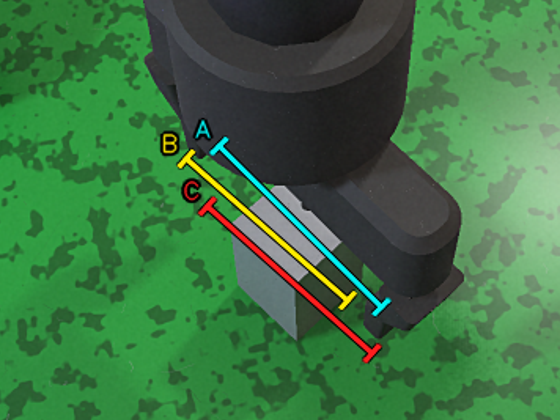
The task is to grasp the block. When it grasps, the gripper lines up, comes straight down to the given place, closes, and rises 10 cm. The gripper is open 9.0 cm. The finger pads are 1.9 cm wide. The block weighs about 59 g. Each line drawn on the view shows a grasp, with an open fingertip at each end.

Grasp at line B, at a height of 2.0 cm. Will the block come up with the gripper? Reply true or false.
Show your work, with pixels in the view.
Open fingertips: [186, 158] and [347, 300]
Way in: clear.
The fingers overlap it by 3.4 cm from their tips.
Width at the pads: 3.3 cm
Once gripped, the pads press on it head-on.
Weight: about 59 g
Center of mass: [299, 254], 0.1 cm horizontally from the middle of where it's gripped
The pads can hold that.
Answer: true
